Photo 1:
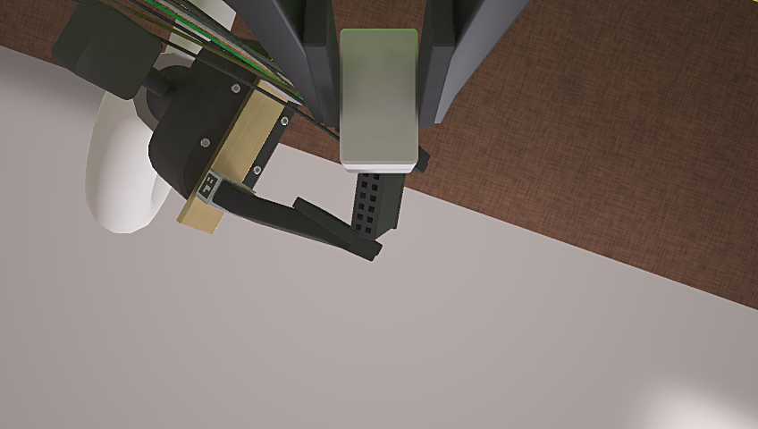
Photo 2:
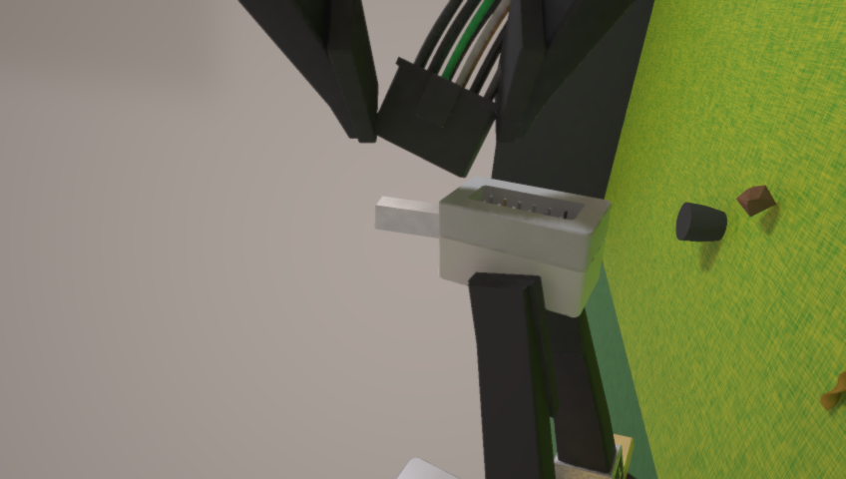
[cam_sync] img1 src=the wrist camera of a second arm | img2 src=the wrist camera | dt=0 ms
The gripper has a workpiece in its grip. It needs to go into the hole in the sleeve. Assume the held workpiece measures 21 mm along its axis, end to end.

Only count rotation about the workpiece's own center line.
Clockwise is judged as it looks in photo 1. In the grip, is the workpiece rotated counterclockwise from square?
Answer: yes
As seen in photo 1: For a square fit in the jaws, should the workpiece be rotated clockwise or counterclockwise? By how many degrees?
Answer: 12° clockwise
